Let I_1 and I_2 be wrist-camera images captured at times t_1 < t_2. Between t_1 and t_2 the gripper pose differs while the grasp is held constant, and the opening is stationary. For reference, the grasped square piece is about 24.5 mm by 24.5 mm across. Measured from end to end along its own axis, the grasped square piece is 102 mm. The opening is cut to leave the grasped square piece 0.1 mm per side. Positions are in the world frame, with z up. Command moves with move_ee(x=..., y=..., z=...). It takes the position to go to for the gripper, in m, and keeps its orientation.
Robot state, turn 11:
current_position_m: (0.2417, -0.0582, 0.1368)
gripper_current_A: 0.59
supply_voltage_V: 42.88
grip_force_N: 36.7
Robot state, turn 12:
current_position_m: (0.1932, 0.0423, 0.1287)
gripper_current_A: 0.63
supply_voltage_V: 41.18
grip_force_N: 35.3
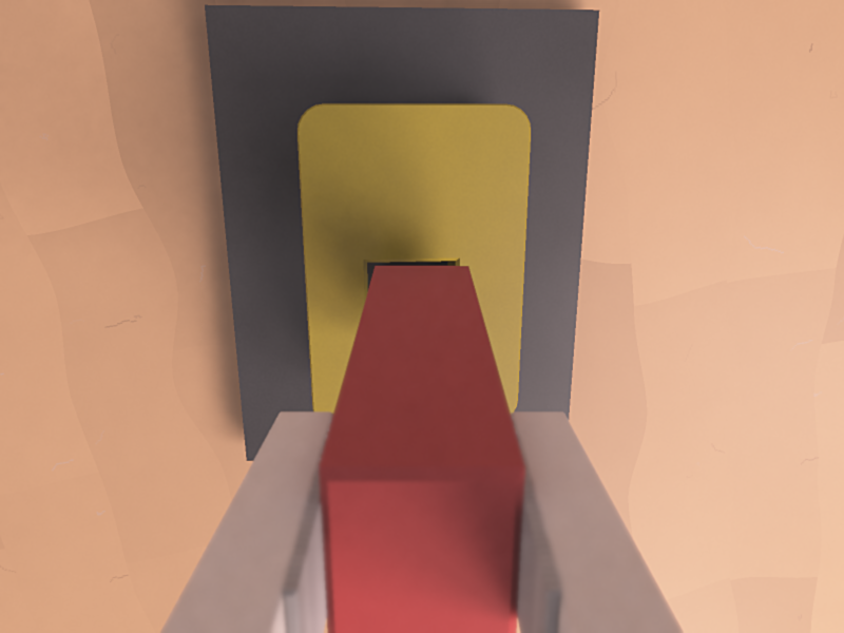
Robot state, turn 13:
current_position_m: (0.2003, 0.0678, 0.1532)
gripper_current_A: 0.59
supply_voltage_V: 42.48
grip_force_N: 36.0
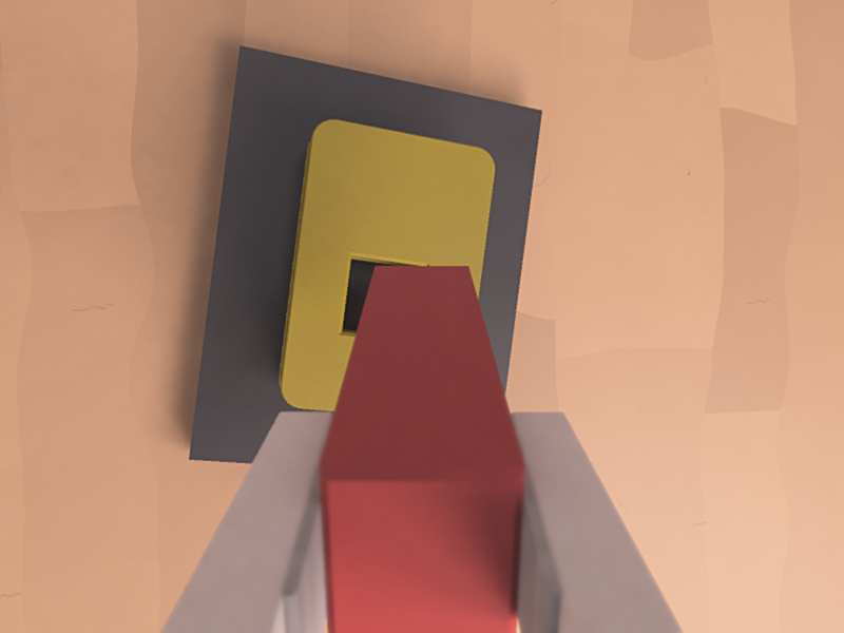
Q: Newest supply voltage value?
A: 42.48 V

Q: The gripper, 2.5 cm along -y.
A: move_ee(x=0.2003, y=0.0428, z=0.1532)

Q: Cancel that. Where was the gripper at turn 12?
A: (0.1932, 0.0423, 0.1287)
